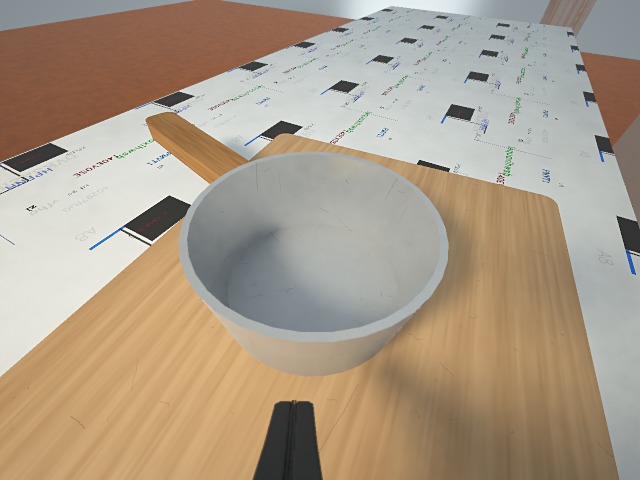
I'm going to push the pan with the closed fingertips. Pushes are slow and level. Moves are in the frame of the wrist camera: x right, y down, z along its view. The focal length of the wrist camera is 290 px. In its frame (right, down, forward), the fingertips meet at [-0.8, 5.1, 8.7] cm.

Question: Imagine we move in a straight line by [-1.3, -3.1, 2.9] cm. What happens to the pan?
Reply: It slides, and turns clockwise by about 5° (seen from above).

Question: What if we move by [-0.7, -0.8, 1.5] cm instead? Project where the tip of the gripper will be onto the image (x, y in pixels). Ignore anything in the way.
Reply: [278, 361]

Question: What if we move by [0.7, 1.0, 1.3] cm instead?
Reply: [318, 413]

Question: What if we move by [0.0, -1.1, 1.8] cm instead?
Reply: [298, 348]

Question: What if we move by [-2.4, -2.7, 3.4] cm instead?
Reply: [244, 296]

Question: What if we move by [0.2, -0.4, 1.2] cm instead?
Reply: [302, 377]

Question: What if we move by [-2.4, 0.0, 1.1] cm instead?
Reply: [225, 389]
